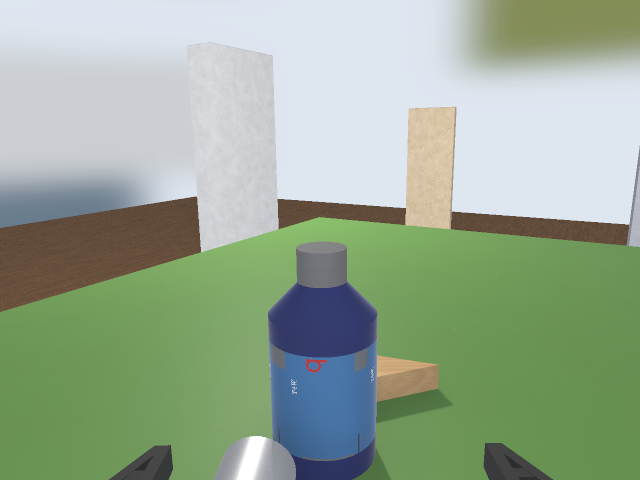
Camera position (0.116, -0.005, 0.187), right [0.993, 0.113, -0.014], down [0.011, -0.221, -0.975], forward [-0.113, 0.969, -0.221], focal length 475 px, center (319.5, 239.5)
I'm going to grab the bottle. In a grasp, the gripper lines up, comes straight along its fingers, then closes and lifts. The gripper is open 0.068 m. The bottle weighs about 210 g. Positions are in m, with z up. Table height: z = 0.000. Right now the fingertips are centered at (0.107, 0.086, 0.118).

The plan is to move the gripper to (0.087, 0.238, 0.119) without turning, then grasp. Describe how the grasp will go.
It slips out as the fingers close.

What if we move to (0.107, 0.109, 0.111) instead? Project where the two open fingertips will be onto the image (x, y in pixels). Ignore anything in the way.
(210, 423) and (463, 421)

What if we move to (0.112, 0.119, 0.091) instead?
(242, 463) and (470, 461)

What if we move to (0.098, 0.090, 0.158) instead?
(125, 276) and (447, 273)
